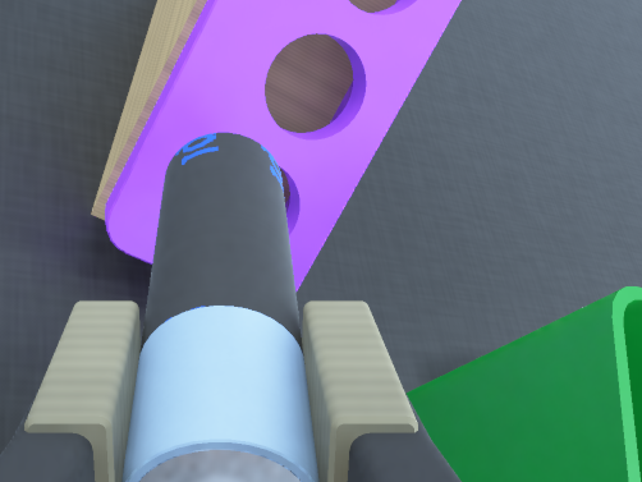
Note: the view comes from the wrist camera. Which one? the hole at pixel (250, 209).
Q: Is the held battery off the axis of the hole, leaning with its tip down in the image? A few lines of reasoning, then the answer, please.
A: Tip at [223, 185]
50 mm back along its center line: [221, 379]
If it were straight, that would be at [306, 292]
The difference has a component of 88.4 px down in the image
At about 7.45 px/mm, that's 88.4 / 7.45 = 11.9 mm
Its back end leans asin(11.9 / 50) = 14° that way, so its tip points up in the image
So: No
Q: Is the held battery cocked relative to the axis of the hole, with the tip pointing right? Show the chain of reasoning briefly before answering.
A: Tip at [223, 185]
50 mm back along its center line: [221, 379]
If it were straight, that would be at [306, 292]
The difference has a component of 78.7 px left
At about 8.01 px/mm, that's 78.7 / 8.01 = 9.8 mm
Its back end leans asin(9.8 / 50) = 11° that way, so its tip points right
So: Yes
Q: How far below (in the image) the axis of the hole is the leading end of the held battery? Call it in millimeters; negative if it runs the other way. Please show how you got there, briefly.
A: Tip at [223, 185], hole at [250, 209]
Gap along the axis ≈ 23.5 mm
Pushed straight in, it lands at [200, 155]
Its miss has a component of 55.6 px up in the image
Scale that way ≈ 4.63 px/mm
Offset = 55.6 / 4.63 = 12.0 mm
So: -12.0
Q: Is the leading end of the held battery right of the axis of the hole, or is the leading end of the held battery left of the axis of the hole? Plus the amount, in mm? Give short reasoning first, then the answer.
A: Tip at [223, 185], hole at [250, 209]
Gap along the axis ≈ 23.5 mm
Pushed straight in, it lands at [200, 155]
Its miss has a component of 50.3 px left
Scale that way ≈ 4.69 px/mm
Offset = 50.3 / 4.69 = 10.7 mm
So: 10.7 mm left
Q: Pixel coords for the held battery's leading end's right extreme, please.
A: [281, 187]
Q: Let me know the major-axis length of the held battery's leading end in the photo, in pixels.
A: 118
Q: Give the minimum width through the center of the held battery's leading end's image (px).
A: 103
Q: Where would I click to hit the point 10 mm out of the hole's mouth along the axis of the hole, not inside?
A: [262, 223]
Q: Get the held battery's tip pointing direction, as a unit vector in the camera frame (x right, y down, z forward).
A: [0.01, -0.53, 0.85]
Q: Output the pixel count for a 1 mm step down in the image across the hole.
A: 4.5
